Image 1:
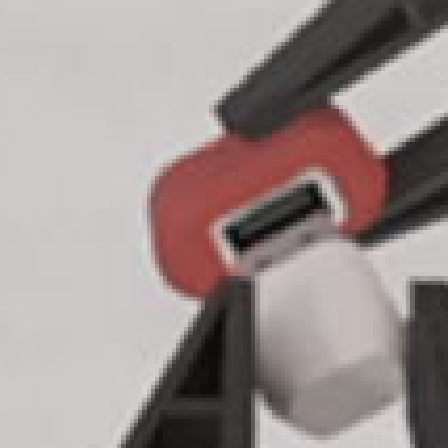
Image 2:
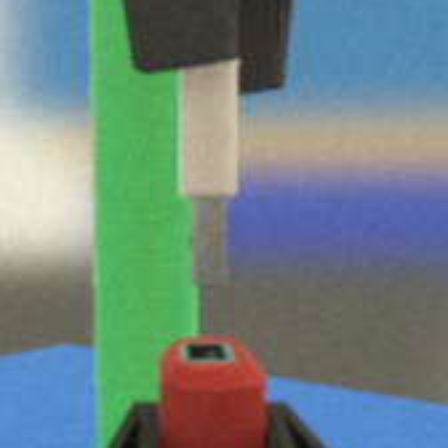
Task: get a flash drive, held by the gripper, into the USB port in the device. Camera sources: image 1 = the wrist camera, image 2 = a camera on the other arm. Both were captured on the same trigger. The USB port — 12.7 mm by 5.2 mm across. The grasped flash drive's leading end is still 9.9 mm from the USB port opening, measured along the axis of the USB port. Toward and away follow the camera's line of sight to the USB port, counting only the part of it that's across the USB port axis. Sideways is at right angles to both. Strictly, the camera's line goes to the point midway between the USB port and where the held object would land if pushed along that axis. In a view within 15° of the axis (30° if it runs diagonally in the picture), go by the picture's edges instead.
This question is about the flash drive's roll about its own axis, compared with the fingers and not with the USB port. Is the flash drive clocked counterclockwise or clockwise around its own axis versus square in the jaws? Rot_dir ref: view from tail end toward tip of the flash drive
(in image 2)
counterclockwise
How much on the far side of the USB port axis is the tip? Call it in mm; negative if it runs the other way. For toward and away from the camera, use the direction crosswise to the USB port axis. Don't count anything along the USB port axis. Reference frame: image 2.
0
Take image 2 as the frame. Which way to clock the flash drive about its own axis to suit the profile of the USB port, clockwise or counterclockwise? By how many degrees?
0°
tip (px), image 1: [288, 251]
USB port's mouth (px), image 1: [278, 222]
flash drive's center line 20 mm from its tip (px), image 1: [316, 319]
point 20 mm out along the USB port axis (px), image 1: [303, 281]
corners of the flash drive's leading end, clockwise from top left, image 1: [230, 259], [326, 208], [345, 242], [249, 293]
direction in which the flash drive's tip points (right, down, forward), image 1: [-0.09, -0.20, 0.98]
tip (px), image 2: [206, 282]
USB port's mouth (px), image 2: [206, 352]
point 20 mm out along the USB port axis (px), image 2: [207, 210]
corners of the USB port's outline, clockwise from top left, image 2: [186, 344], [221, 344], [228, 360], [189, 360]
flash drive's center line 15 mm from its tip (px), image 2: [207, 174]
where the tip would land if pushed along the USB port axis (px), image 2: [206, 351]
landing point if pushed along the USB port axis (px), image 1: [276, 223]
